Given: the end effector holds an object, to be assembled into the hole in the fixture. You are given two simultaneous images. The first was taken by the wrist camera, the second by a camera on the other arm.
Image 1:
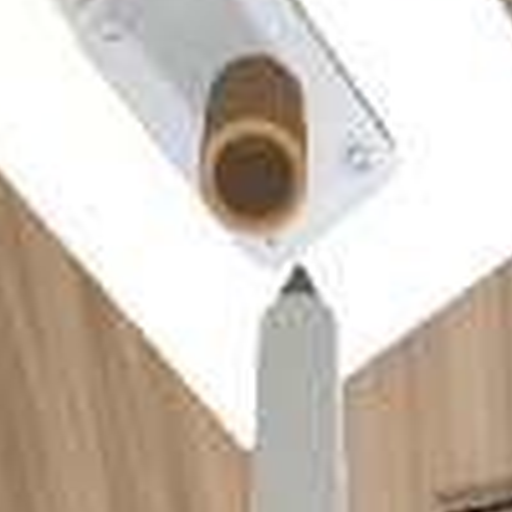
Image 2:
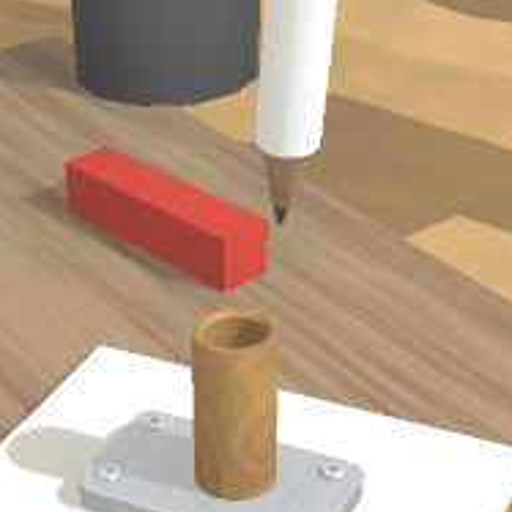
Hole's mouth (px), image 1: [253, 178]
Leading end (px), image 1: [298, 266]
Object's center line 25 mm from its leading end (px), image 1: [298, 375]
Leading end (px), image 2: [279, 222]
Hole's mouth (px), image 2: [234, 329]
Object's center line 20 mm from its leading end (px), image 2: [290, 115]
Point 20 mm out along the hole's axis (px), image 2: [234, 226]
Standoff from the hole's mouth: 21.1 mm
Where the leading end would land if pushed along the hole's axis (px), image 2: [277, 331]
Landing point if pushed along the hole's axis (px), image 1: [297, 209]
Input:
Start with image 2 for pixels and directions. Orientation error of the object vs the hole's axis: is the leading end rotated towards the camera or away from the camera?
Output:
Away
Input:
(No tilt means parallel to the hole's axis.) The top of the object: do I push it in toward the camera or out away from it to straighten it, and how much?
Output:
Out away from the camera, 8 degrees
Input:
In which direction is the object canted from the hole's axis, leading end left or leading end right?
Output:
Left
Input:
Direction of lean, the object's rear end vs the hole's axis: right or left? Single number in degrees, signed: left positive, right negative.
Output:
-3
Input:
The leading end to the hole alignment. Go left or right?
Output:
Left
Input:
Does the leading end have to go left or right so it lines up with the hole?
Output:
Left
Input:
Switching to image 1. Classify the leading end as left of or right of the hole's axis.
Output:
Right
